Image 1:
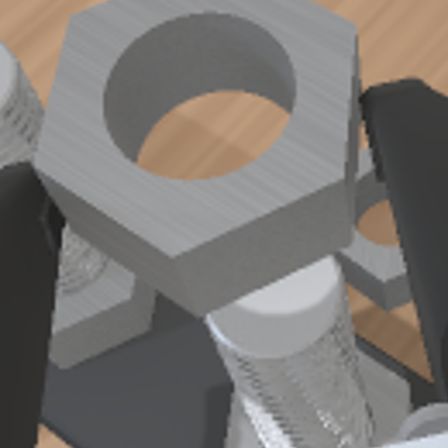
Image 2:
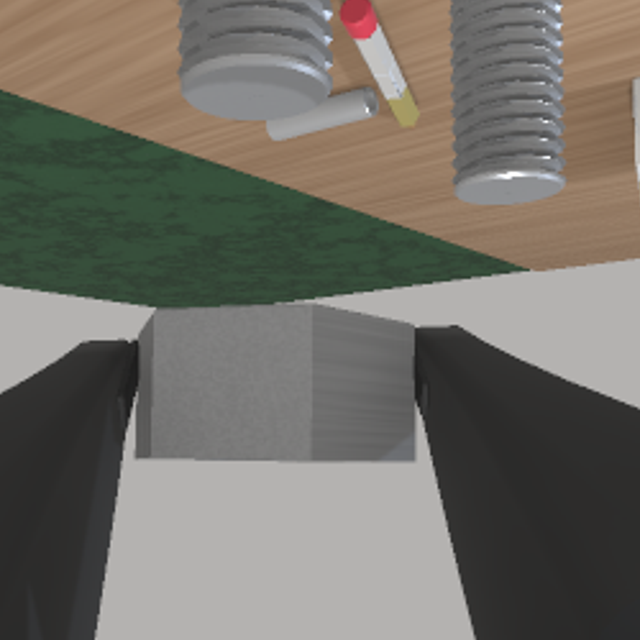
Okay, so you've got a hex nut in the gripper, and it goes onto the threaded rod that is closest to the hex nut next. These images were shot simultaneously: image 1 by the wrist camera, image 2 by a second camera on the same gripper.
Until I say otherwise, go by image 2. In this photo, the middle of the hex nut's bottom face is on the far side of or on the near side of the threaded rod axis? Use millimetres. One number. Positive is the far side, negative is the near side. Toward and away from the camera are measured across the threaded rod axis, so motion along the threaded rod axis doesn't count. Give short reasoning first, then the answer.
Image 2: leading end at [270, 328], threaded rod at [255, 95]
Image 1: leading end at [222, 166], threaded rod at [272, 288]
Let g be the gap along the axis, d the offset away from image 2's camera, and s the offset to the right in image 2
s ≈ 1.7 mm
In image 2 it looks 28.5 mm out along the axis: 0.93 g + 0.37 d = 28.5
In image 1 it looks 15.2 mm out along the axis: 0.42 g + 0.9 d + 0.14 s = 15.2
Solving: g = 29.5 mm, d = 2.9 mm
Answer: 2.9
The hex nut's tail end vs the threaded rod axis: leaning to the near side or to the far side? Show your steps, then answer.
If it were straight, the hex nut would be seen about 83° from end-on
It's seen about 81° from end-on
Its tail end leans 83 - 81 = 2° to the near side, so its leading end points to the far side
Answer: Near side
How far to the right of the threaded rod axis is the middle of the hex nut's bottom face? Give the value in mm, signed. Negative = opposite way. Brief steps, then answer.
Leading end at [270, 328], threaded rod at [255, 95]
Gap along the axis ≈ 29.5 mm
Pushed straight on, it lands at [269, 103]
Its miss has a component of 13.5 px right
Scale that way ≈ 7.75 px/mm
Offset = 13.5 / 7.75 = 1.7 mm
Answer: 1.7
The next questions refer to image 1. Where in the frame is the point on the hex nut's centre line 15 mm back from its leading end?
[202, 101]
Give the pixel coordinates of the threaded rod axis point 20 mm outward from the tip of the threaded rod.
[251, 222]
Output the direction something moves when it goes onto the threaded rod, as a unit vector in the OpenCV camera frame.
[0.07, 0.60, 0.79]
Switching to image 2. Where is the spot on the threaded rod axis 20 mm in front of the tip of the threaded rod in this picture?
[256, 250]
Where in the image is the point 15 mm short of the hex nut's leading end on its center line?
[268, 444]
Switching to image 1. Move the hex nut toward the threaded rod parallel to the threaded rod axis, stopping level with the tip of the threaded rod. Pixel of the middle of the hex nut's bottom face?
[256, 270]
